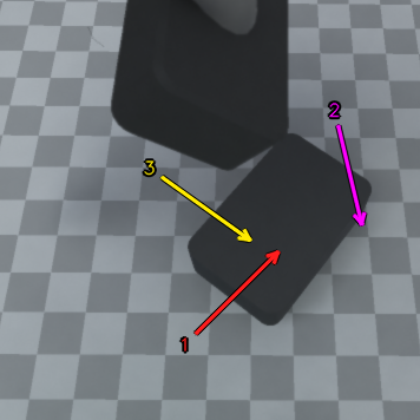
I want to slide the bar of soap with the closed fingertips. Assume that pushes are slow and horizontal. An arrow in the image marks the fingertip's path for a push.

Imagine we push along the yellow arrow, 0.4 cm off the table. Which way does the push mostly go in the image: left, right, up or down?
right

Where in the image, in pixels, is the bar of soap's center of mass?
(281, 226)

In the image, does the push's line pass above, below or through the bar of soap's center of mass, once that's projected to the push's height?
Below it

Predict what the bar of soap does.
It slides, and turns counterclockwise by about 20° (seen from above).
